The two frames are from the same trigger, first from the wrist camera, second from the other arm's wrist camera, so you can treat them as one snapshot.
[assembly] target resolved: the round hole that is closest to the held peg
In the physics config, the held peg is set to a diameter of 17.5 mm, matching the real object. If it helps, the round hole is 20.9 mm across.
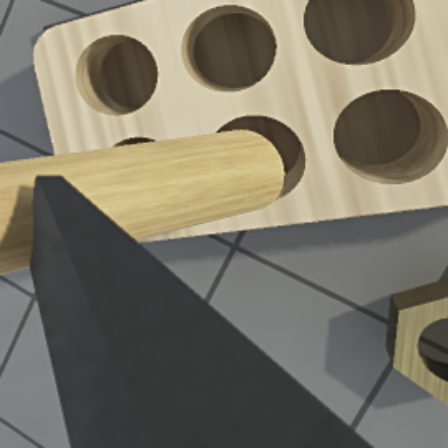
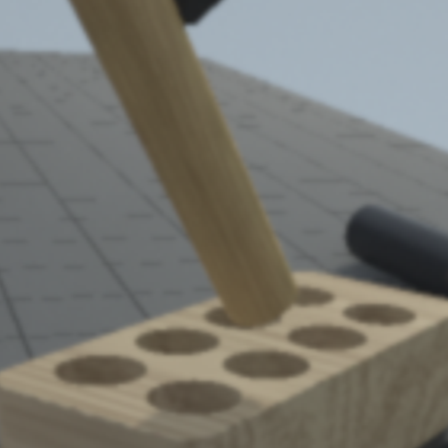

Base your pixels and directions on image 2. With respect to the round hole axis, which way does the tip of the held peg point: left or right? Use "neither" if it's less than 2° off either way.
right
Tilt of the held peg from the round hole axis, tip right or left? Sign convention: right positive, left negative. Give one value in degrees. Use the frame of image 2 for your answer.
21
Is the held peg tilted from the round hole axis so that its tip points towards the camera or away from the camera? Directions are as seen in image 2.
away
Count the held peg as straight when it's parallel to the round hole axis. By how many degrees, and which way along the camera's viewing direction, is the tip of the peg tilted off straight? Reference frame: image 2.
21° away from the camera
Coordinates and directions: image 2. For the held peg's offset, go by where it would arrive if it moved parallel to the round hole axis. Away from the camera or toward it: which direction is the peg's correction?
Away from the camera.
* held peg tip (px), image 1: (244, 170)
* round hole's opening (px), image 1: (255, 158)
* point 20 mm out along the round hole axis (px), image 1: (253, 171)
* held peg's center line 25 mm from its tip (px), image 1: (170, 184)
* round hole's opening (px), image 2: (266, 364)
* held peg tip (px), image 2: (262, 300)
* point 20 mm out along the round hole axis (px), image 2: (267, 282)
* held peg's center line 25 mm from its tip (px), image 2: (221, 212)
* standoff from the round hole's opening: 16.2 mm
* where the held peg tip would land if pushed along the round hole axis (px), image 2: (261, 366)
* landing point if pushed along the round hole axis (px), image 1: (246, 160)
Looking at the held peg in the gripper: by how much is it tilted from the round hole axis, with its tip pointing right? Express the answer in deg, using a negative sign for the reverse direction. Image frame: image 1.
30
